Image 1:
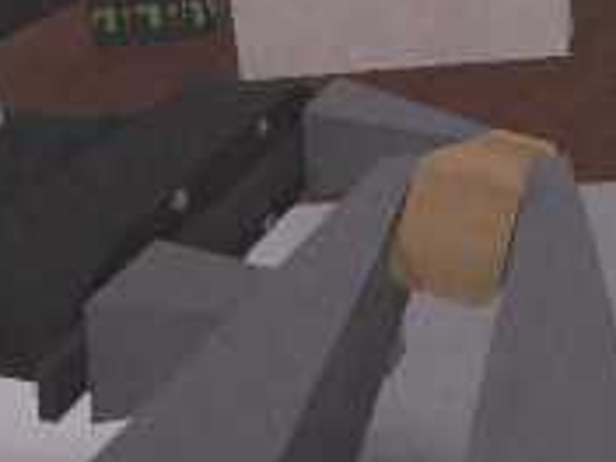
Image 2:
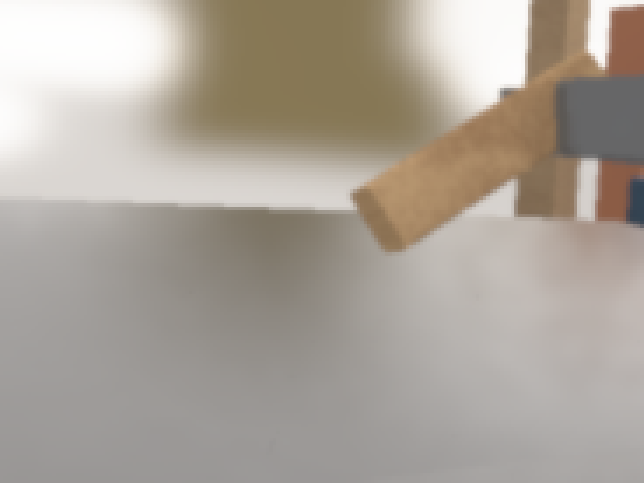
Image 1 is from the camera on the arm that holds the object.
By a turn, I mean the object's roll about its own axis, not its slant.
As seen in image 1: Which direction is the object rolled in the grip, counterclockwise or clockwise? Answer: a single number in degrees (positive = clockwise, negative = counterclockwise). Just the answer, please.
12

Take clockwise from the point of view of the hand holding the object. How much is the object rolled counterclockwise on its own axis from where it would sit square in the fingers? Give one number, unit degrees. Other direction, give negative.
-12

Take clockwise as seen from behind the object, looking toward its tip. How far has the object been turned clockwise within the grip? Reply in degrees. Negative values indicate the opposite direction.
12
